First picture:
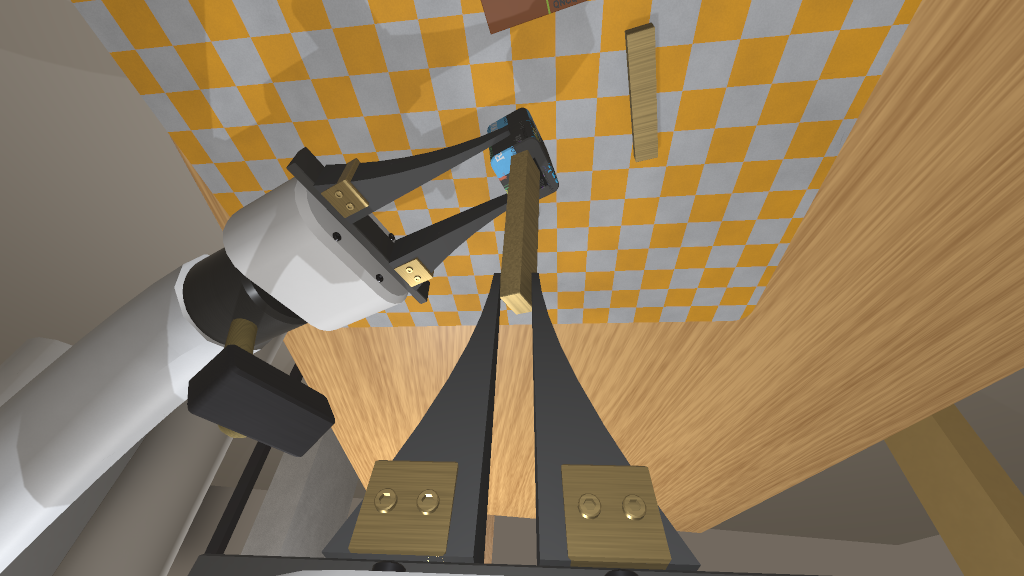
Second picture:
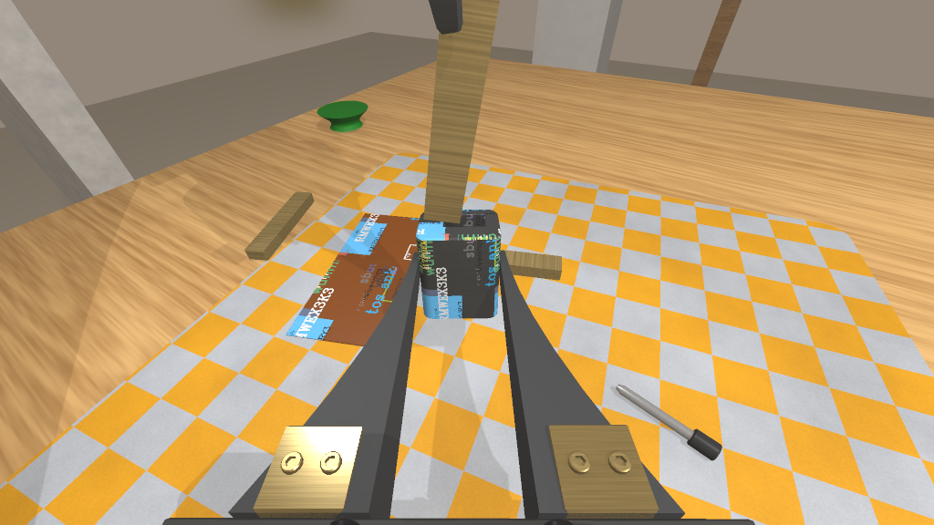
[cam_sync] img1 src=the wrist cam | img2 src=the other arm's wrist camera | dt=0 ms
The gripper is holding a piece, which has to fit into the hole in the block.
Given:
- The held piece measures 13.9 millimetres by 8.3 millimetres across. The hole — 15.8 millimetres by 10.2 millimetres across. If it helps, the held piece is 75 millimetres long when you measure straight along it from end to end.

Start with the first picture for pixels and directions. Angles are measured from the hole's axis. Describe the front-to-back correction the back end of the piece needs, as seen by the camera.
Leaning toward the camera
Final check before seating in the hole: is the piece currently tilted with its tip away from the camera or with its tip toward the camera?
It is tilted with its tip 12° toward the camera.
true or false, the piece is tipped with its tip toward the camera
true
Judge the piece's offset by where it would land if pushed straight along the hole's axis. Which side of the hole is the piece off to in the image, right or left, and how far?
Left, 1.3 mm
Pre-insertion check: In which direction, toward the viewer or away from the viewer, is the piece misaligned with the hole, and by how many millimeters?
Toward the viewer, 8.5 mm
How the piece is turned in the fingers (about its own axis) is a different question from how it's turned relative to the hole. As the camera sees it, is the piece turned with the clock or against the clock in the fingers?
against
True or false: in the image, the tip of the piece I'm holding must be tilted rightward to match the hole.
False
